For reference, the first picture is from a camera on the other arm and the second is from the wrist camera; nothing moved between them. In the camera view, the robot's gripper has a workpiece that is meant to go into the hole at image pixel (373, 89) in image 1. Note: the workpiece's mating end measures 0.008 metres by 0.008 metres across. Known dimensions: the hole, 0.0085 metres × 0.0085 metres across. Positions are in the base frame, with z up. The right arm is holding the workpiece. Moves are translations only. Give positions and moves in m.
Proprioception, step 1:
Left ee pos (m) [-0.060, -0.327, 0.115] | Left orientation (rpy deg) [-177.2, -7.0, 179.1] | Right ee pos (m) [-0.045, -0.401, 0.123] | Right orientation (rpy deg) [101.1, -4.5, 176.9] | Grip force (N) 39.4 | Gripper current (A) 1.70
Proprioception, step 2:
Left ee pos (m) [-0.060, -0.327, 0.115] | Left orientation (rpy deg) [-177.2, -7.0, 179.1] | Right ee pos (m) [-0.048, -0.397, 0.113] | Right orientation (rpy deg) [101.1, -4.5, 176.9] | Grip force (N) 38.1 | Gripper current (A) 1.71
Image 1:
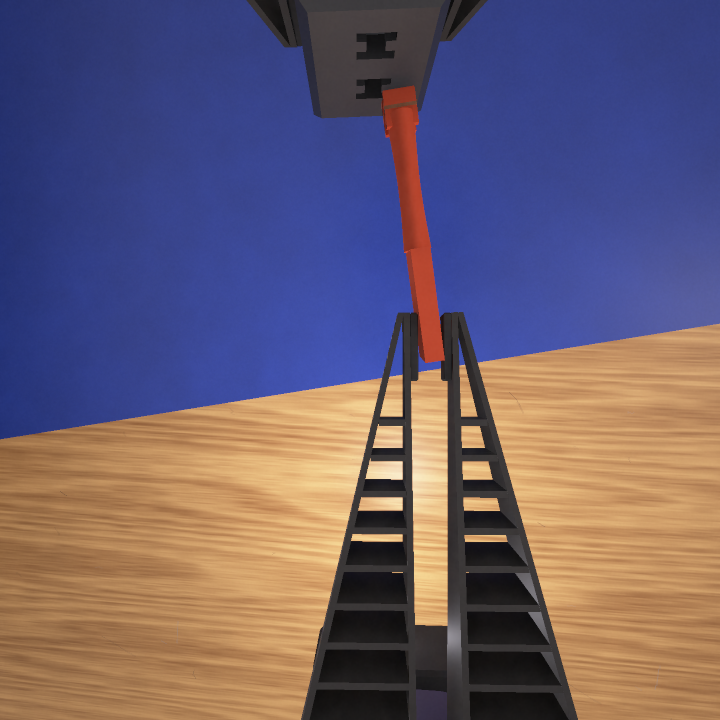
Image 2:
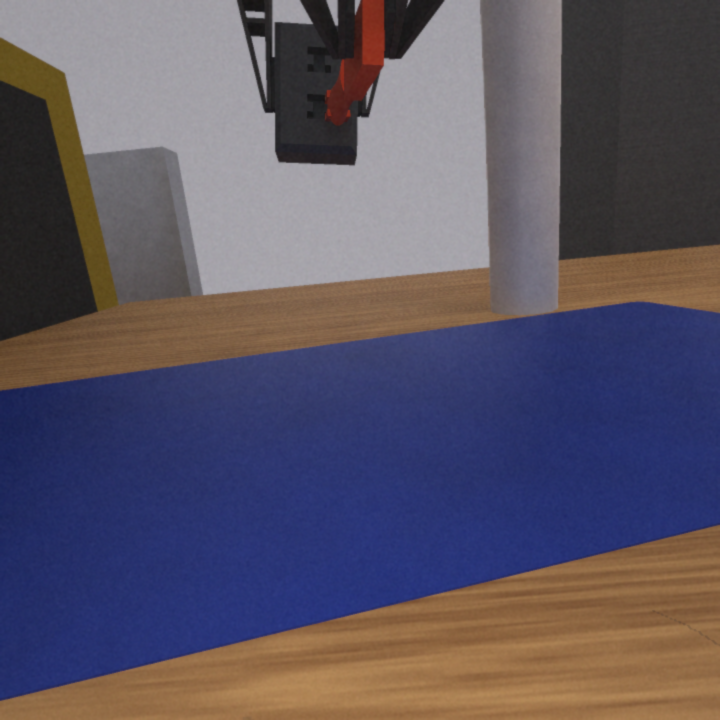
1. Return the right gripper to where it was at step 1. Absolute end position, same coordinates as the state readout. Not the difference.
[-0.045, -0.401, 0.123]
